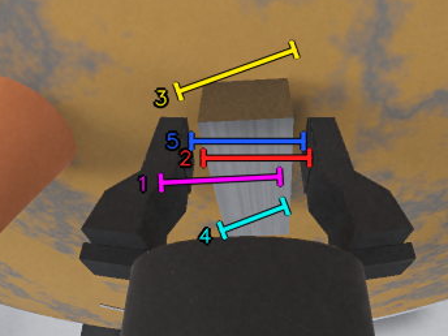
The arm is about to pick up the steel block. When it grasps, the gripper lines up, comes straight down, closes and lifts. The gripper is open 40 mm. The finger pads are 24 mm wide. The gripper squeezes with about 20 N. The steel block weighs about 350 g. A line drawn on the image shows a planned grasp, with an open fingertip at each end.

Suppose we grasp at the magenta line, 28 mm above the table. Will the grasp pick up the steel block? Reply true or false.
false
